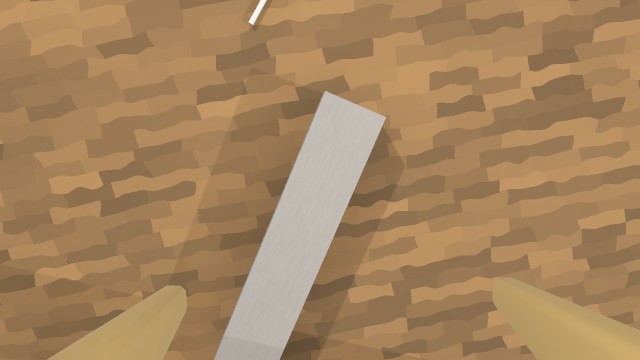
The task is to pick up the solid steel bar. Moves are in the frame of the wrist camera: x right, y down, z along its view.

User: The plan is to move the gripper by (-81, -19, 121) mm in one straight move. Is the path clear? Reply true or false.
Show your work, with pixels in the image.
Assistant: Path of the gripper's tip: (341, 294) to (194, 203)
Height above the table: 175 mm to 48 mm
Nothing is in the way.
Answer: true
